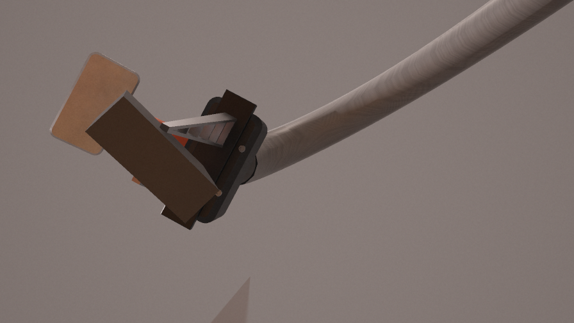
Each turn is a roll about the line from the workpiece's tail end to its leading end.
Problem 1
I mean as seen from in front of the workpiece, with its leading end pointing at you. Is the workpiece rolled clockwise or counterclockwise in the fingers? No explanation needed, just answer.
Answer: clockwise
